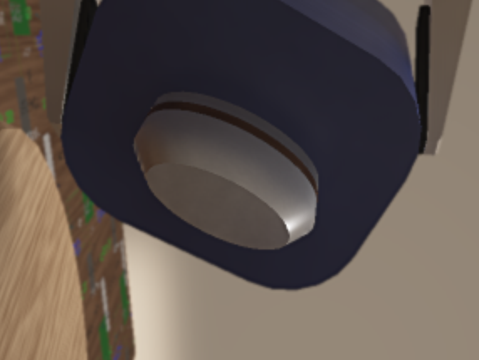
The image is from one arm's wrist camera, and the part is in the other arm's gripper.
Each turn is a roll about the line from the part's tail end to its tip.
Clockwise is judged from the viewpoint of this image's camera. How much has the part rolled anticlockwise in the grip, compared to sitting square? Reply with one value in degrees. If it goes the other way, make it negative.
-27

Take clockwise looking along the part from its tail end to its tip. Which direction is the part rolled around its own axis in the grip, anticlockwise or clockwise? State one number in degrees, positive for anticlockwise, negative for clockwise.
27

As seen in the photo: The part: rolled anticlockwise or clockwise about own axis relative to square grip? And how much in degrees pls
Clockwise, 27 degrees

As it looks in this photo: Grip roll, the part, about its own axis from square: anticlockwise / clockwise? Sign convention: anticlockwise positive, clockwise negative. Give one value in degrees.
-27
